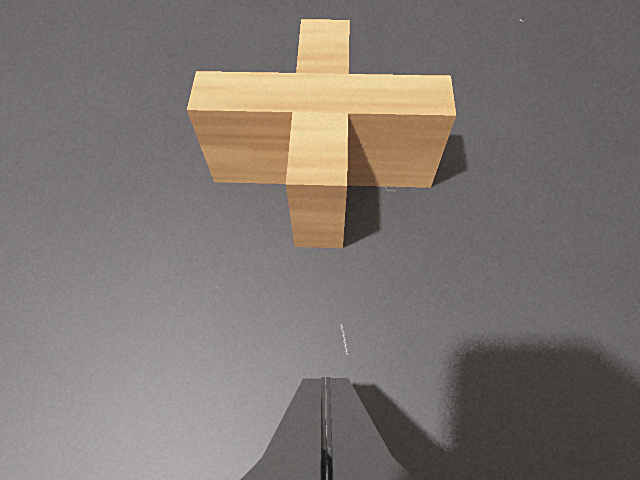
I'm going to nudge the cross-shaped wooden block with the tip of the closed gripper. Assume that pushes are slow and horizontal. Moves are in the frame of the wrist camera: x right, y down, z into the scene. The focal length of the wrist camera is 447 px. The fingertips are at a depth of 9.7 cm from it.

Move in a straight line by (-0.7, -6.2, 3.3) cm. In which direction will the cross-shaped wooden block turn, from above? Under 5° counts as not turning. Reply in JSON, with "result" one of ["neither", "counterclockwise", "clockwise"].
{"result": "clockwise"}

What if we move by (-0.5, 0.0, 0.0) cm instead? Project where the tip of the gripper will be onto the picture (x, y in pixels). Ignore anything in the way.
(302, 415)

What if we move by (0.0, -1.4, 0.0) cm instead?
(326, 348)

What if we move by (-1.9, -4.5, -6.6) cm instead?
(64, 140)
